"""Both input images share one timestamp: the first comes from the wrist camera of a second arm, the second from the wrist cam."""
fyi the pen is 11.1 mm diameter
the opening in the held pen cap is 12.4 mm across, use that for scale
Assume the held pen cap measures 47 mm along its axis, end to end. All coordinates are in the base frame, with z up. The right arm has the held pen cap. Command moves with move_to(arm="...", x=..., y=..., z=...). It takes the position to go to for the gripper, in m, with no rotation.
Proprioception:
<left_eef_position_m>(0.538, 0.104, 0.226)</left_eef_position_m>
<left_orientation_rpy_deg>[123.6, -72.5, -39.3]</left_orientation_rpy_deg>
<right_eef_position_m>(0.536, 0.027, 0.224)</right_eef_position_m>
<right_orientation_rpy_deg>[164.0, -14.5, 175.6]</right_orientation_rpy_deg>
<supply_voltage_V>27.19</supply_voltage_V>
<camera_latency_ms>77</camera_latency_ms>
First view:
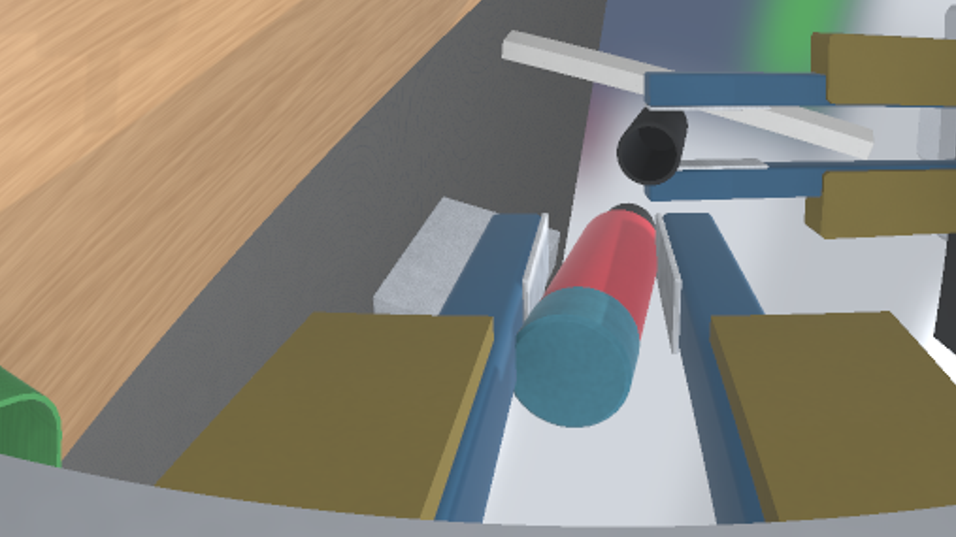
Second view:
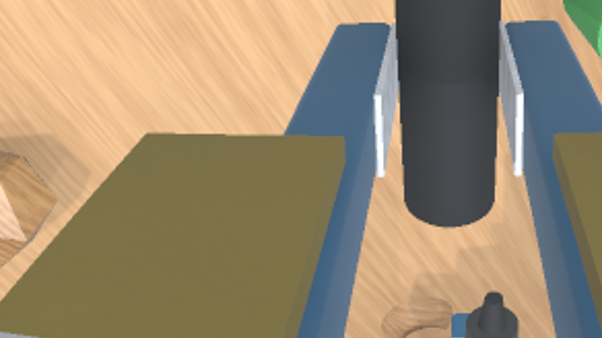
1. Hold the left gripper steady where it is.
move_to(arm="left", x=0.538, y=0.104, z=0.226)
